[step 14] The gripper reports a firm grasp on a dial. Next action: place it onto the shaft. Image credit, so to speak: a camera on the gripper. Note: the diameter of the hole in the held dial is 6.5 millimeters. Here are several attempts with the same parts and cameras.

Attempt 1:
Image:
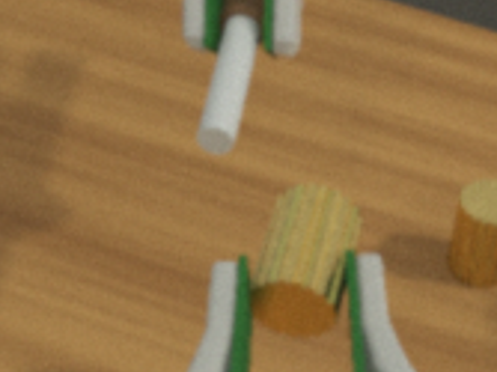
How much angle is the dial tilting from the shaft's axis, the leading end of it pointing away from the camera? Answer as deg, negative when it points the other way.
-3

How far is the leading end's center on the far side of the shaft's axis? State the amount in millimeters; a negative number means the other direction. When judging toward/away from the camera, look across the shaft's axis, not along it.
1.2

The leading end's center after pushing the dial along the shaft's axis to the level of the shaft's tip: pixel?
[325, 169]

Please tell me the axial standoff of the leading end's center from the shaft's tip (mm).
10.7

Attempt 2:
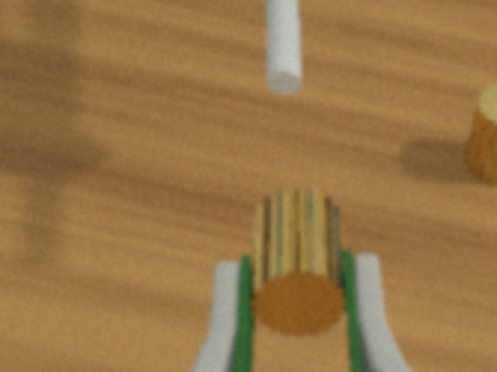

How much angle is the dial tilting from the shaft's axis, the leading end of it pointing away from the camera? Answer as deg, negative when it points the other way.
14

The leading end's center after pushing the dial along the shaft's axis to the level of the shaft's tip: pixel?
[293, 82]

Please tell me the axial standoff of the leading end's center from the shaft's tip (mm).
31.3

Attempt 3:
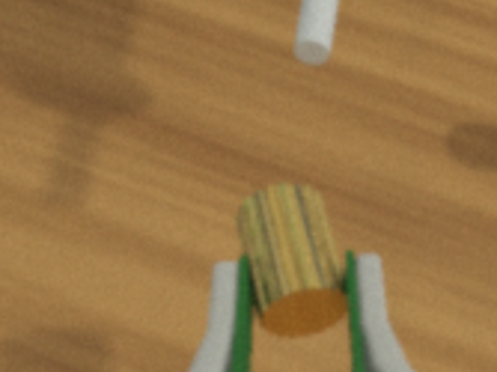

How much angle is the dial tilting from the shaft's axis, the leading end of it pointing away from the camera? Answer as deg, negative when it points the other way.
5

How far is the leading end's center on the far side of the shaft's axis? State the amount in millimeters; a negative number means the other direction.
5.3

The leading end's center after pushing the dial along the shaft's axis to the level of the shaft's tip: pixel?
[303, 71]

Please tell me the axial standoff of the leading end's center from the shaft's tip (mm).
30.4

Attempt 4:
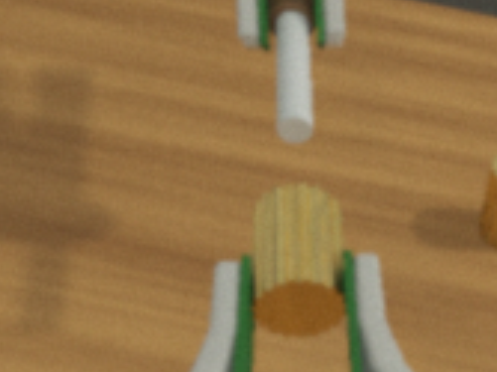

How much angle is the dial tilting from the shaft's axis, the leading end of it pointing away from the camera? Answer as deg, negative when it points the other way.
0

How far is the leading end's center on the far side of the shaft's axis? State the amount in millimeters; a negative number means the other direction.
0.0

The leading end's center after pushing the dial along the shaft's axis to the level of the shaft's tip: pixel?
[294, 130]

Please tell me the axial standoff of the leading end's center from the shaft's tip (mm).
20.5

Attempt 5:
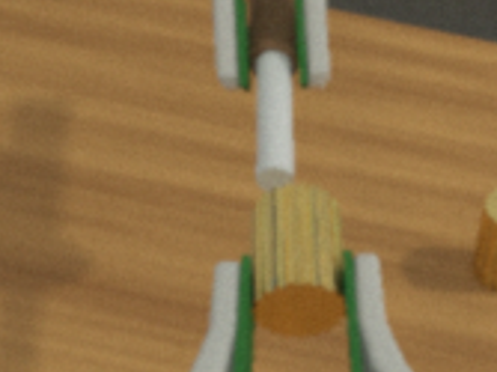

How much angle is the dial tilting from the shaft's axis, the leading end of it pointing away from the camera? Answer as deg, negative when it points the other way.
-2

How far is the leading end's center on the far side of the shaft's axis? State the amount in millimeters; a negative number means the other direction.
0.5

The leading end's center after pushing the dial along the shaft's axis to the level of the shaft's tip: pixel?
[295, 182]

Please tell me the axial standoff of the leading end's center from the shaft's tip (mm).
7.2
